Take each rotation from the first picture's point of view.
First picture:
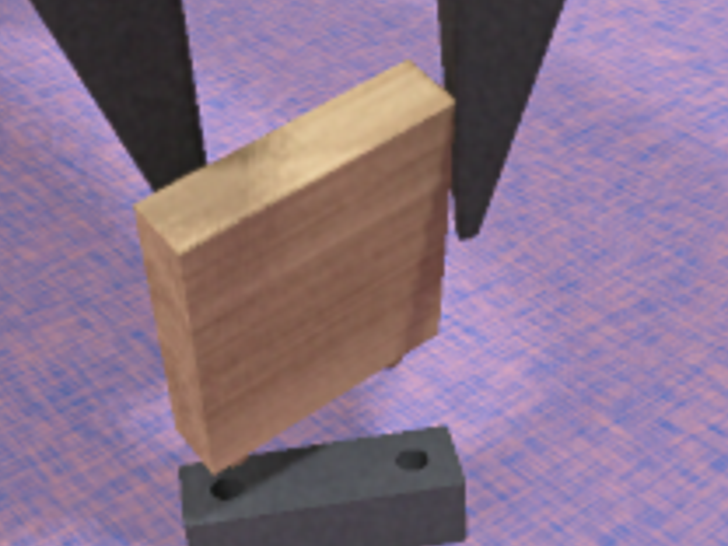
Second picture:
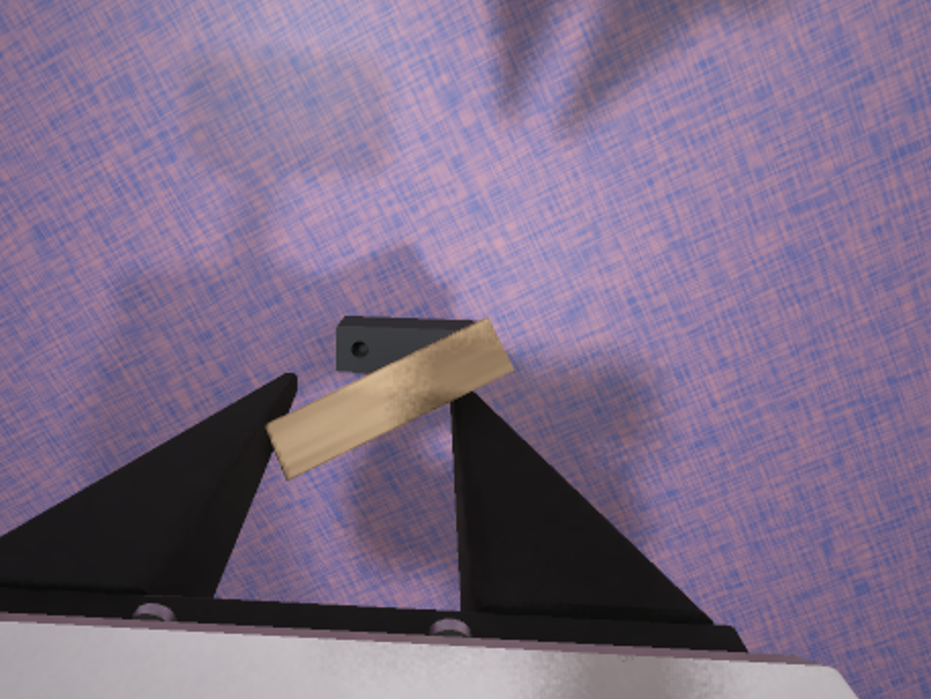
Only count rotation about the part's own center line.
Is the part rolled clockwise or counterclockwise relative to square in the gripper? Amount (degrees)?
Counterclockwise, 28°

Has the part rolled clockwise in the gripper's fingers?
No
